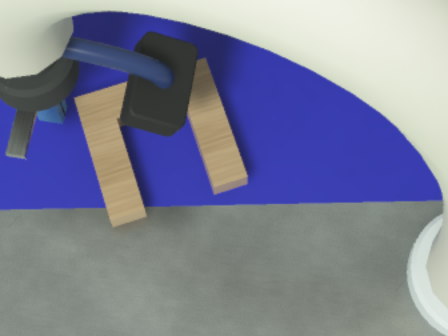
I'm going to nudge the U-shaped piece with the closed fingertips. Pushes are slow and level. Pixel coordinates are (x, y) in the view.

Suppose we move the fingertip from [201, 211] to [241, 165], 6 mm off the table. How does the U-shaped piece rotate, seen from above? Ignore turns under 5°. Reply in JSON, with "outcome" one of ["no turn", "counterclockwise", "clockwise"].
{"outcome": "counterclockwise"}
